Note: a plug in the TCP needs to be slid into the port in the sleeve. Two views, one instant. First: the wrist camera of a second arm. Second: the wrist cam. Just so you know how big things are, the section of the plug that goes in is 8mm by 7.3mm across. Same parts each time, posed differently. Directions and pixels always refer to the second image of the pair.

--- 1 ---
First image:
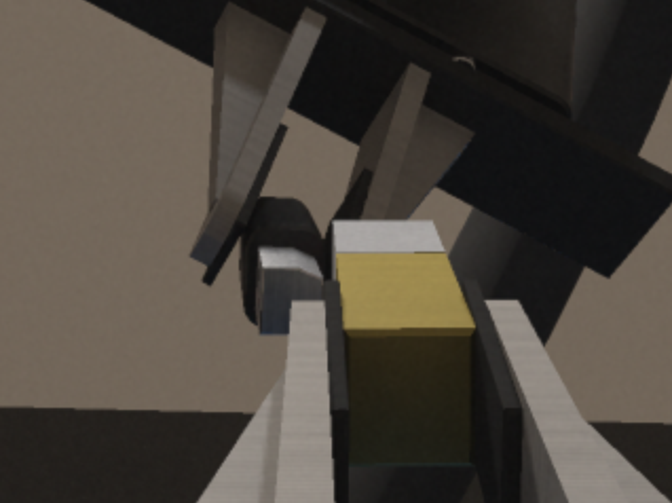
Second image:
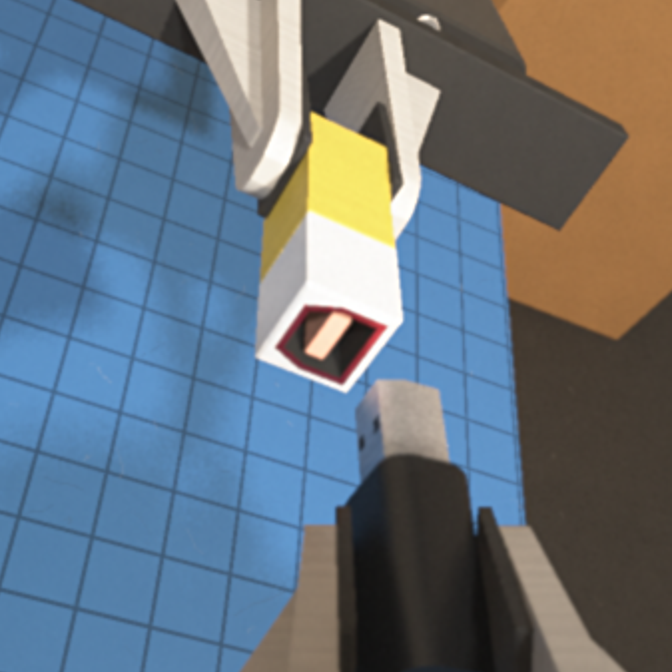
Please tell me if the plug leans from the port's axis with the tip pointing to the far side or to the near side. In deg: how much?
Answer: 6.3 degrees to the near side
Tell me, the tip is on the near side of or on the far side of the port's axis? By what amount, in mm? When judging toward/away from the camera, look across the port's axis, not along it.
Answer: 8.9 mm to the far side
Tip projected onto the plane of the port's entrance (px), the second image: (393, 396)
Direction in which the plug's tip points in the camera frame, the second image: [-0.07, -0.67, 0.74]

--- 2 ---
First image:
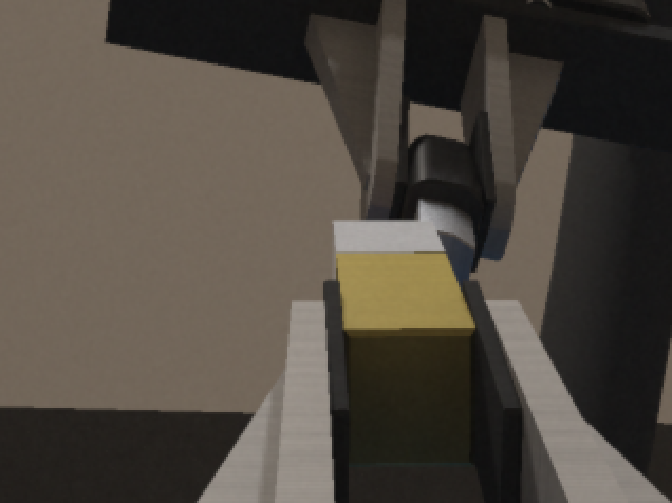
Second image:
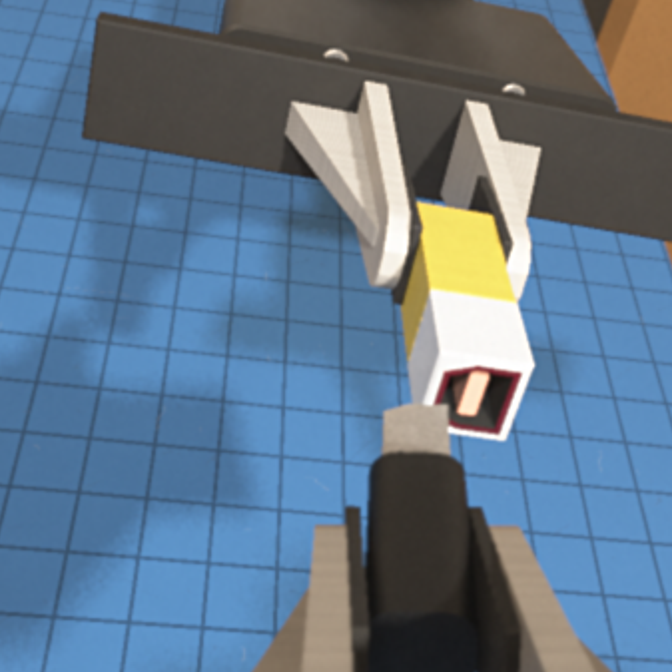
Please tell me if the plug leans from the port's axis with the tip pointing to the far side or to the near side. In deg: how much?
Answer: 6.0 degrees to the far side
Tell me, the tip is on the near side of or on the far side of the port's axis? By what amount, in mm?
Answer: 1.9 mm to the near side
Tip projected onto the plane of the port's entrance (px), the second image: (409, 396)
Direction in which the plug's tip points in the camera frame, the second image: [0.02, -0.43, 0.90]

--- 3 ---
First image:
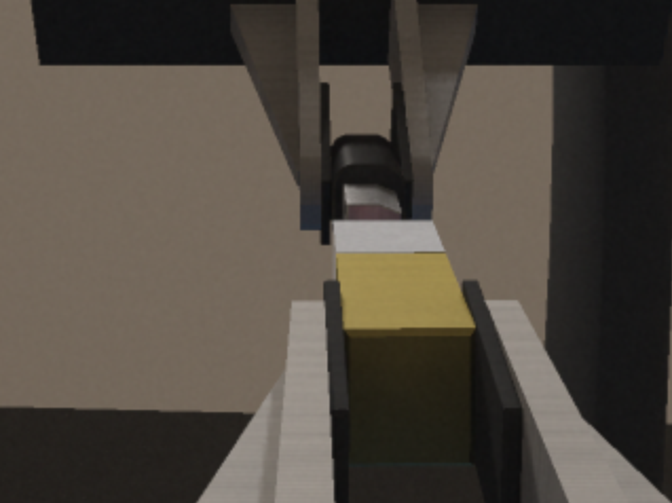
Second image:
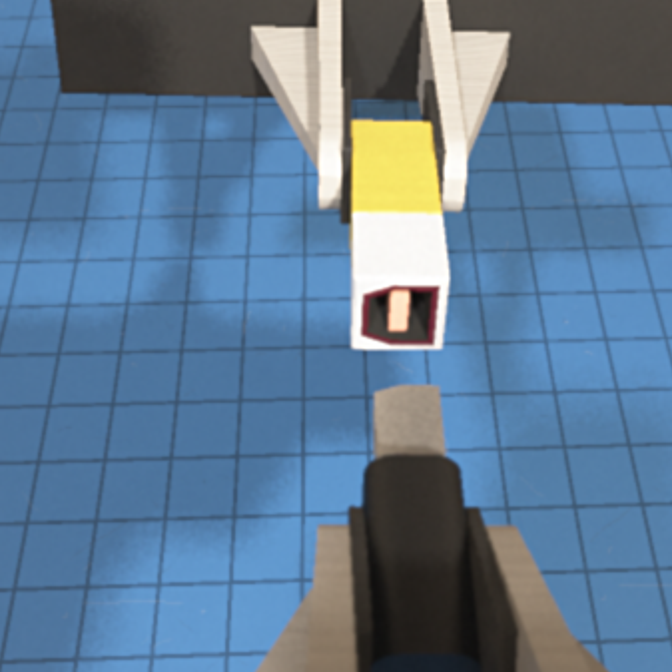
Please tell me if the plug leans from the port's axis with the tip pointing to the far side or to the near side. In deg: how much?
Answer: 0.0 degrees
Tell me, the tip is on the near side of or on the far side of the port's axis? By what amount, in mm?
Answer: 0.0 mm
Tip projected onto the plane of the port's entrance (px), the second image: (399, 315)
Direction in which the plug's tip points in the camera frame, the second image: [-0.02, -0.61, 0.79]

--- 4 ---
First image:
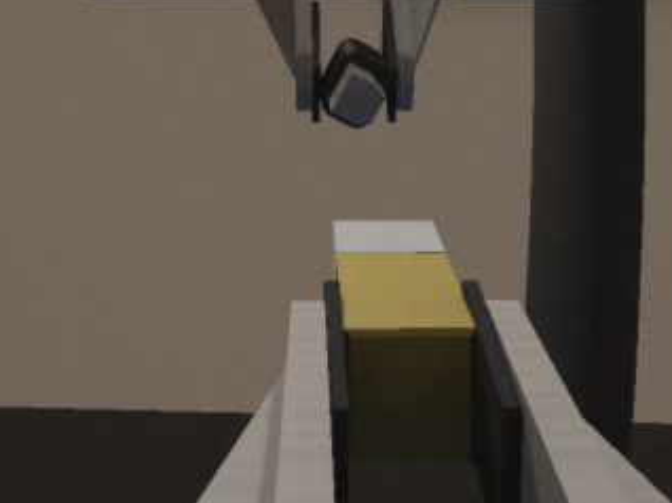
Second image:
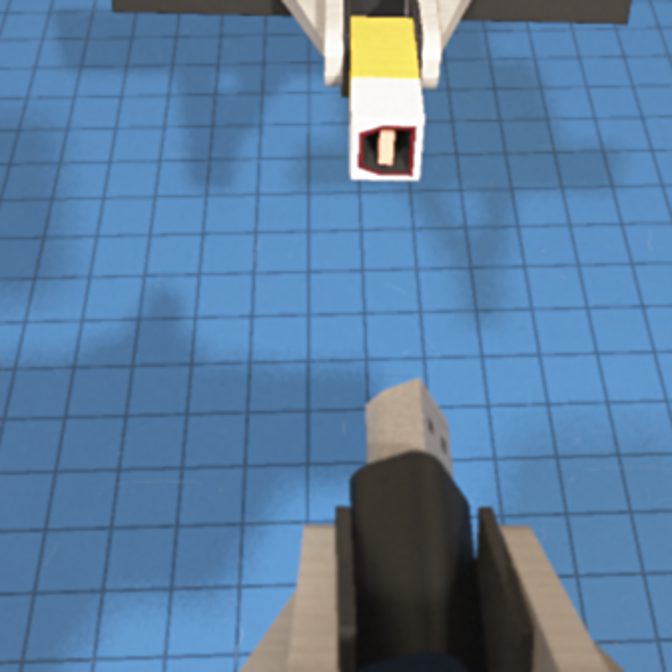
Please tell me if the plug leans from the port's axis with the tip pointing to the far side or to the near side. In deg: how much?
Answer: 0.0 degrees
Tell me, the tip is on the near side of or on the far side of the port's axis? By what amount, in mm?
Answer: 9.1 mm to the near side
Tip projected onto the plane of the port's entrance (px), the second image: (386, 104)
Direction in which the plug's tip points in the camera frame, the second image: [-0.02, -0.61, 0.79]
